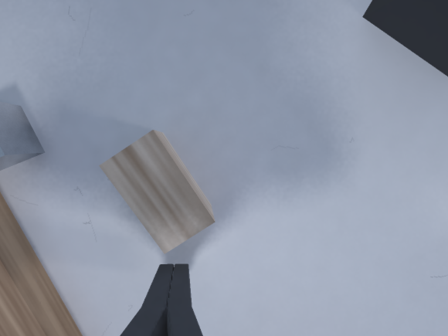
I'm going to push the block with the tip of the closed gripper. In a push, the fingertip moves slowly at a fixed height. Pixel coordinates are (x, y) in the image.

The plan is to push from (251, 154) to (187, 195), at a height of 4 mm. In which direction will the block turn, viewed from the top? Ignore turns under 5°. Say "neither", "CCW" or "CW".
CW
